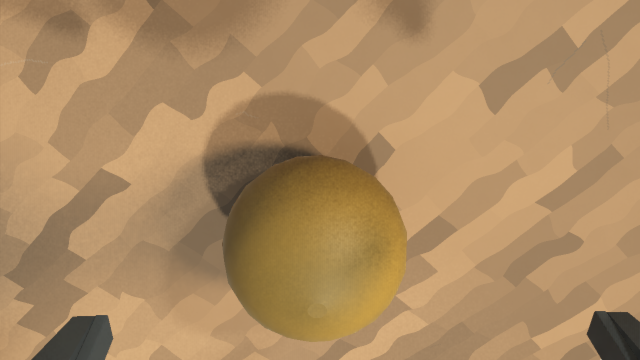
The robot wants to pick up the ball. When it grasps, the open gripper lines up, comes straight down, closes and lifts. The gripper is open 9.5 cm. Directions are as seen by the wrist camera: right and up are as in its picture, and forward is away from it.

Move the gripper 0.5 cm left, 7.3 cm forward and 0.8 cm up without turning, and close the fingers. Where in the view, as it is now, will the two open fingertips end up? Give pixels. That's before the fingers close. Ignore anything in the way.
(180, 243) and (467, 242)

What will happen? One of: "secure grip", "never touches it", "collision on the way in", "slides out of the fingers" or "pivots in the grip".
secure grip
